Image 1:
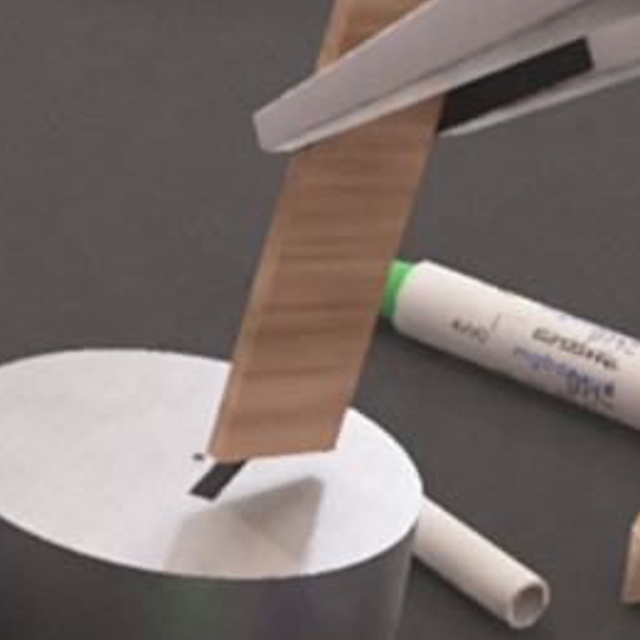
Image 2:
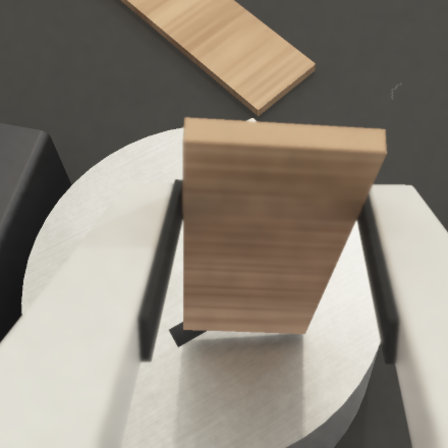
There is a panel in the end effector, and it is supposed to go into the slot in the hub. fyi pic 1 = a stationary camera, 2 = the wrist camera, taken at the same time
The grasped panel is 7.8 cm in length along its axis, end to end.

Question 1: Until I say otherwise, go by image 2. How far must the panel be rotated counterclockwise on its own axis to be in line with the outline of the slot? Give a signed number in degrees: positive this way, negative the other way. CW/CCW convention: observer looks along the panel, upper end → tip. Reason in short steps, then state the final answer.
Across its tip, its midline runs from (183, 321) to (305, 326)
Matched to the slot, that would run from (191, 353) to (296, 295)
So it's rolled about 32° clockwise
Final answer: 32
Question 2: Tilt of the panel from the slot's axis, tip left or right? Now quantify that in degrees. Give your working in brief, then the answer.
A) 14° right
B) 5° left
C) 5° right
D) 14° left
Tip at (244, 324)
50 mm back along its center line: (266, 226)
If it were straight, that would be at (231, 208)
The difference has a component of 31.2 px right
At about 6.61 px/mm, that's 31.2 / 6.61 = 4.7 mm
Its upper end leans asin(4.7 / 50) = 5° that way, so its tip points left
Final answer: B
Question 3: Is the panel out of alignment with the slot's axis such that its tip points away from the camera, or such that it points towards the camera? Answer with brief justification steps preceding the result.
Tip at (244, 324)
50 mm back along its center line: (266, 226)
If it were straight, that would be at (231, 208)
The difference has a component of 21.9 px towards the camera
At about 5.88 px/mm, that's 21.9 / 5.88 = 3.7 mm
Its upper end leans asin(3.7 / 50) = 4° that way, so its tip points away from the camera
Final answer: Away
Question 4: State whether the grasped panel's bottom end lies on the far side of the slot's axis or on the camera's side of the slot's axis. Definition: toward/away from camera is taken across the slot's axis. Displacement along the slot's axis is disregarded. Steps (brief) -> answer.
Image 2: tip at (244, 324), slot at (227, 307)
Image 1: tip at (271, 452), slot at (227, 466)
Let g be the gap along the axis, d the offset away from image 2's camera, and s the offset to the right in image 2
s ≈ 3.1 mm
In image 2 it looks -3.8 mm out along the axis: 0.37 g + 0.93 d - 0.02 s = -3.8
In image 1 it looks 3.3 mm out along the axis: 0.9 g + 0.28 d + 0.35 s = 3.3
Solving: g = 4.2 mm, d = -5.7 mm
Final answer: Camera's side
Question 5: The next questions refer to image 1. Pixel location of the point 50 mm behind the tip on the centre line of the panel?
(357, 163)
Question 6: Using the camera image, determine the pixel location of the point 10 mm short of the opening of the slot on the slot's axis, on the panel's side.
(236, 410)
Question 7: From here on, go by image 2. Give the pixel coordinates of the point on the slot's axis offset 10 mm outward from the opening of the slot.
(224, 289)
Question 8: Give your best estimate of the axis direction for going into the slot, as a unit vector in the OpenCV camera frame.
[0.00, 0.54, 0.84]
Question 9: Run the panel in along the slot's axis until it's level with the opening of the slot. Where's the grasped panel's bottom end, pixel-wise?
(245, 331)
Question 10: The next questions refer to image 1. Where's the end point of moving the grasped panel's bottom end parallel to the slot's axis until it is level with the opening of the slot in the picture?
(267, 476)
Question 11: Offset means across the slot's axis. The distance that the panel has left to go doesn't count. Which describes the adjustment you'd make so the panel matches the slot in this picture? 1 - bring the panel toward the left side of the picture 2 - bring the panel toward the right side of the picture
1
